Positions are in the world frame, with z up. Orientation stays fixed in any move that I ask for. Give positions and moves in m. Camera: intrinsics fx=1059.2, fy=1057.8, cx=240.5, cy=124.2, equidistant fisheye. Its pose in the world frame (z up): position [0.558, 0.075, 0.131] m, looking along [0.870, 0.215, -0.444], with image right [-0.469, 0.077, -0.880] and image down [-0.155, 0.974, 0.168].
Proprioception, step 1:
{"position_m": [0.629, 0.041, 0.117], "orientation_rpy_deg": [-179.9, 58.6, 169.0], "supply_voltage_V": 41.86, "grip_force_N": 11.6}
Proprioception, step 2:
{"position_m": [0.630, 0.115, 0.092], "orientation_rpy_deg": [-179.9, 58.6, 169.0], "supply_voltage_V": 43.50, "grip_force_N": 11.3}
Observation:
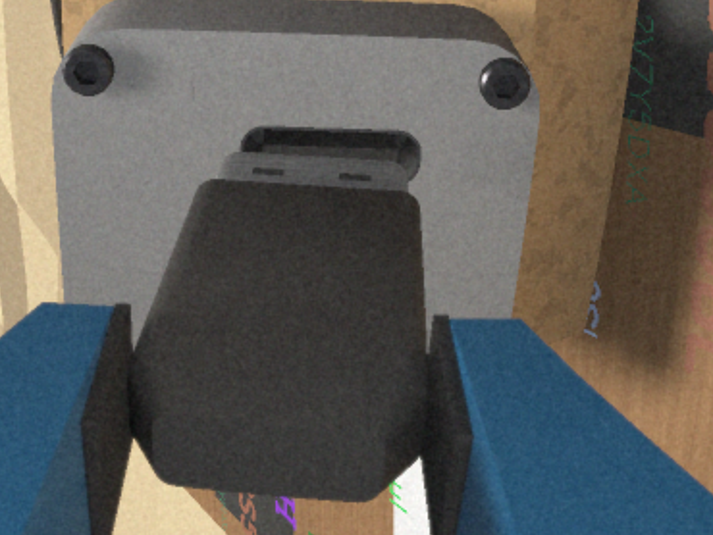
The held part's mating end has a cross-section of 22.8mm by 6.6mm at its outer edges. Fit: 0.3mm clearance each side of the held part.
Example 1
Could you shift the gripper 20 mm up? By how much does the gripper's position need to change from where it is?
[0.000, 0.000, 0.020]

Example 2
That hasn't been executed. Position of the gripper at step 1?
[0.629, 0.041, 0.117]

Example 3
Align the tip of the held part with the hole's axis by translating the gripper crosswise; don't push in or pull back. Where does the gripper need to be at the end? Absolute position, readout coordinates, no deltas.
[0.629, 0.118, 0.090]
